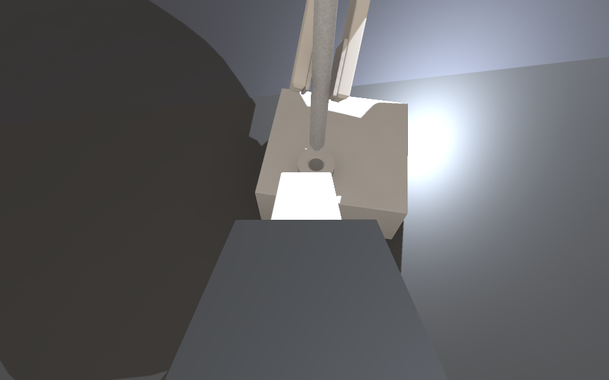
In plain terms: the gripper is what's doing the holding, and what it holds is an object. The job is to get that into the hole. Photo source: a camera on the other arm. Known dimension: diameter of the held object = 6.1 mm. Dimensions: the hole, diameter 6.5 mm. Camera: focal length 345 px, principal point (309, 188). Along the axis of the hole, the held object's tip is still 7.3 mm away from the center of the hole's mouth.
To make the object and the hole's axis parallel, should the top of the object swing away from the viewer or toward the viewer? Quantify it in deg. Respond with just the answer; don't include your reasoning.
0°
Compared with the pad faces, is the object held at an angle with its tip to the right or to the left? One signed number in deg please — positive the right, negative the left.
12
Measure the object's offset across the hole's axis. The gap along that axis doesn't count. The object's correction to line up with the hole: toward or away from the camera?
Toward
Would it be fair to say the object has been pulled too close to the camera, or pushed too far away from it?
pushed
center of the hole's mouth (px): (316, 163)
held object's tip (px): (316, 148)
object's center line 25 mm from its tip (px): (319, 105)
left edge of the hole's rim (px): (308, 163)
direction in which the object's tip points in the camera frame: [-0.02, 0.50, 0.87]
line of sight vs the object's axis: 37°
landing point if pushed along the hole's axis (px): (316, 158)
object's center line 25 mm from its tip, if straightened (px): (319, 105)
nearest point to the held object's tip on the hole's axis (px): (316, 153)
